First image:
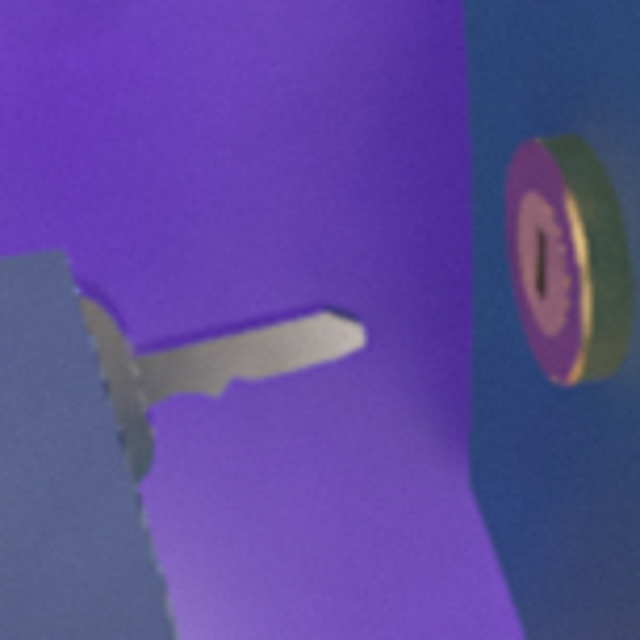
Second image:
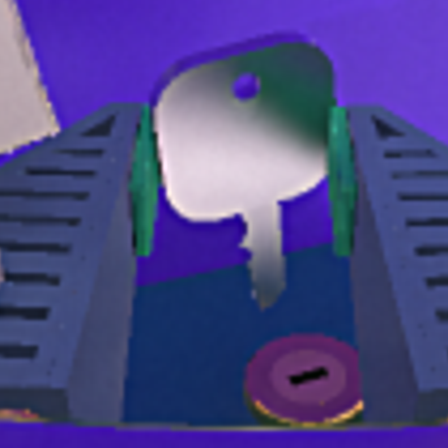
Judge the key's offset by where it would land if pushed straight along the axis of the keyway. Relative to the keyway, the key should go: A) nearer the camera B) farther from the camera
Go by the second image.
A

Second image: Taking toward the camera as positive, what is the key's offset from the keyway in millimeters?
-1.3 mm

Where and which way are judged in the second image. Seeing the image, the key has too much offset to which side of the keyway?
The left

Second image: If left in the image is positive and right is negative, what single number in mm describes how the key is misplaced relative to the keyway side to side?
+7.6 mm

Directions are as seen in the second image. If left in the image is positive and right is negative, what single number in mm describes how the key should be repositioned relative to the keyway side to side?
-7.6 mm

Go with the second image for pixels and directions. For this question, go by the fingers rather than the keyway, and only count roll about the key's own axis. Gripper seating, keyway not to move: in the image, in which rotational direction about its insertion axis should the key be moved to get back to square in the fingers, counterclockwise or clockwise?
Clockwise

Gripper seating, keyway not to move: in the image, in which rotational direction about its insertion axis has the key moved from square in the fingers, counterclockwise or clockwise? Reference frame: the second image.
Counterclockwise

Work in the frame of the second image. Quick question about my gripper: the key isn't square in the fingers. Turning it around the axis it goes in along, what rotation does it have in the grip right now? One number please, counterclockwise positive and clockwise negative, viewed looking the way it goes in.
21°

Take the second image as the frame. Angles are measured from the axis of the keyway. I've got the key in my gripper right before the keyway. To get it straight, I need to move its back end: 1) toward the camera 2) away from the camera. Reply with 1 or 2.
2

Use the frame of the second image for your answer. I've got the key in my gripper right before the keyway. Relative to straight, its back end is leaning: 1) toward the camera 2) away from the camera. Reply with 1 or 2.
1

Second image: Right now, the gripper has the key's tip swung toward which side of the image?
Right

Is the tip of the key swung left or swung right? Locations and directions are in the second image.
It's swung right.
